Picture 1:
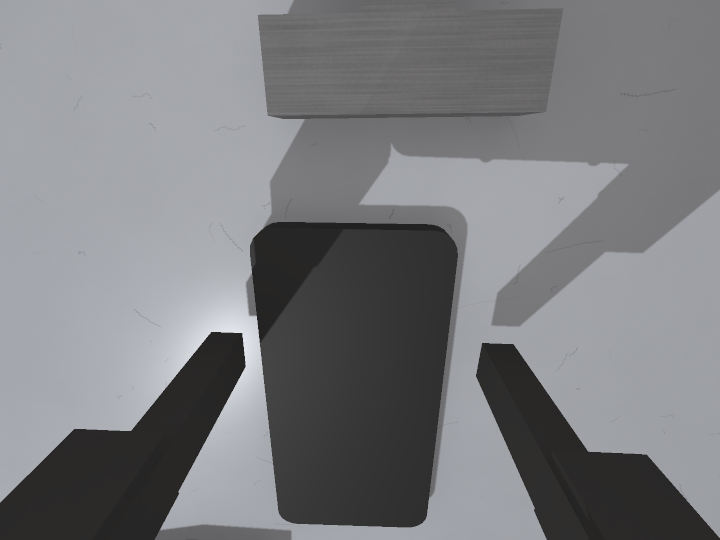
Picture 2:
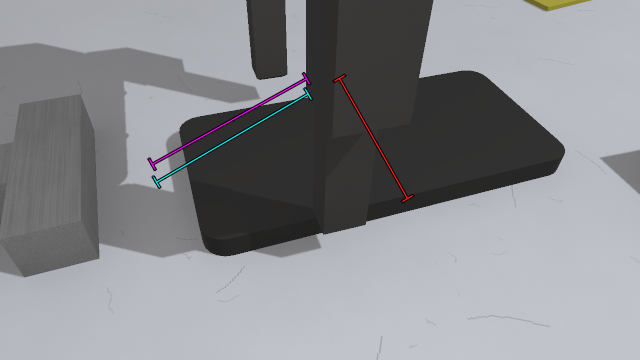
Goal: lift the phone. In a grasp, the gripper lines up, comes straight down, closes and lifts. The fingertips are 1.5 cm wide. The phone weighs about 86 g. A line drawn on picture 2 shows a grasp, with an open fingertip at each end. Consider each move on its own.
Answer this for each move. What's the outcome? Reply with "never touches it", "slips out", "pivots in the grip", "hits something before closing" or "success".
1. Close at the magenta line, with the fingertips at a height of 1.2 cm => never touches it
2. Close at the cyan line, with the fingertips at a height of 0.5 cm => slips out
